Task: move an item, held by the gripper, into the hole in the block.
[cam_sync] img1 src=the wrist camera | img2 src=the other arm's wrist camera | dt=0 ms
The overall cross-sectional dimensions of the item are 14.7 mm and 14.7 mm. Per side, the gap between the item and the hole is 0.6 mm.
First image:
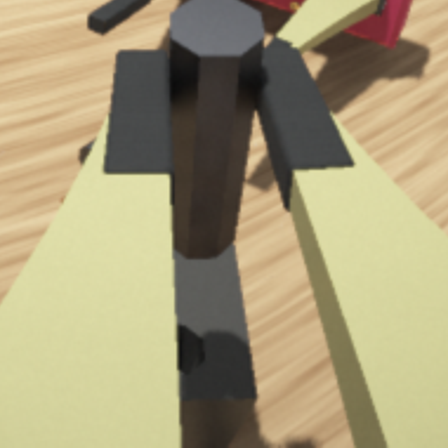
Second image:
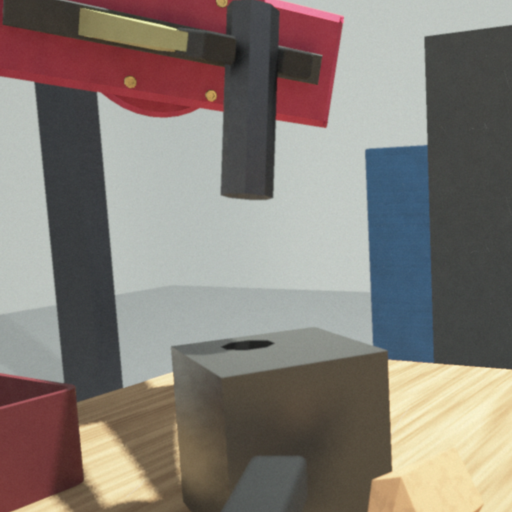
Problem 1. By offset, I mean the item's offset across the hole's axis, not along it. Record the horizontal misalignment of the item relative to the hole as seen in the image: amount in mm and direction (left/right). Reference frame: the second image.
2.5 mm right

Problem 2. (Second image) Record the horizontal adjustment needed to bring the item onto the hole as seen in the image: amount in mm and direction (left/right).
2.5 mm left

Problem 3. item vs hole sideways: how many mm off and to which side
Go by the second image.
2.5 mm, right

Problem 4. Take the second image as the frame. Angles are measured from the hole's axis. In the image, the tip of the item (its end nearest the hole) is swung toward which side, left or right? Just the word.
left

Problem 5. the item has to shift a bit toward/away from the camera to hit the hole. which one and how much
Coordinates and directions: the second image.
away, 3.4 mm

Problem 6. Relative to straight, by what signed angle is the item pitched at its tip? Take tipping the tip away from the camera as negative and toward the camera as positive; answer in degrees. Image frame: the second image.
+7°

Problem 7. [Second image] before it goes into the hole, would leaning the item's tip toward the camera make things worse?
yes
